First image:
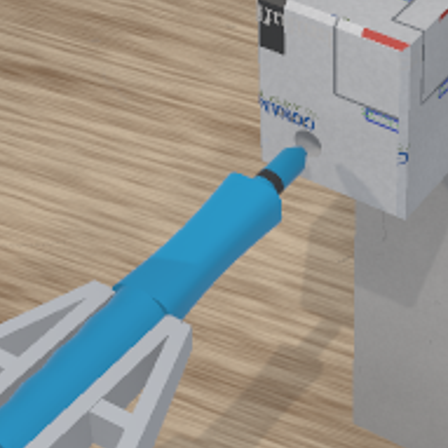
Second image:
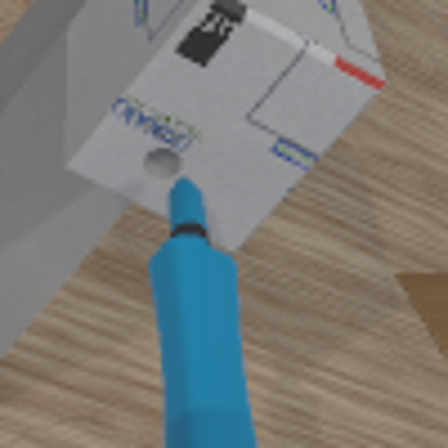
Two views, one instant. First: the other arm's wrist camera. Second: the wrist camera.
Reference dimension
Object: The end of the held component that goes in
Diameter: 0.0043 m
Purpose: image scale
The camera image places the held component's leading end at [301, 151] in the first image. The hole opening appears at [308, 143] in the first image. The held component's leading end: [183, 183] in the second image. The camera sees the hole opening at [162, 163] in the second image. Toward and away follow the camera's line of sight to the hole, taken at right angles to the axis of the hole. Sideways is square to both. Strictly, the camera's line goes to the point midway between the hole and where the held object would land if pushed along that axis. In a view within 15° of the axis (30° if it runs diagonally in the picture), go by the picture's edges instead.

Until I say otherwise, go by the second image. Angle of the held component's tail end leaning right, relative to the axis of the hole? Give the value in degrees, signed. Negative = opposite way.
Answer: 0.5
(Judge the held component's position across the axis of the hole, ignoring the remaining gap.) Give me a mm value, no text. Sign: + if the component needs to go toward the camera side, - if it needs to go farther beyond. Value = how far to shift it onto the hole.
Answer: -1
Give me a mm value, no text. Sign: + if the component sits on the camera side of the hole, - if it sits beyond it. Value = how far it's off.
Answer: 1
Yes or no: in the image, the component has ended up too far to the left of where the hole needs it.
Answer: No
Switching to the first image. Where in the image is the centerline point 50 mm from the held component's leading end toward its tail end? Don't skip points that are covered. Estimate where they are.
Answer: [81, 371]
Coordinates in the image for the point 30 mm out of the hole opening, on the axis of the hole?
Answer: [184, 264]
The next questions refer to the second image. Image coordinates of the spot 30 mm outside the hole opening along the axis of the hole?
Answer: [179, 392]
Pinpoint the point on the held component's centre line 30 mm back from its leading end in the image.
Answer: [208, 425]
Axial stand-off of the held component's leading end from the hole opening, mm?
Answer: 4 mm
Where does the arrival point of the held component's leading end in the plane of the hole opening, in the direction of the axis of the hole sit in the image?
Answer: [181, 158]
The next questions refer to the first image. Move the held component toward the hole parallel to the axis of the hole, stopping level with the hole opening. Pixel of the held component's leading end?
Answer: [316, 137]
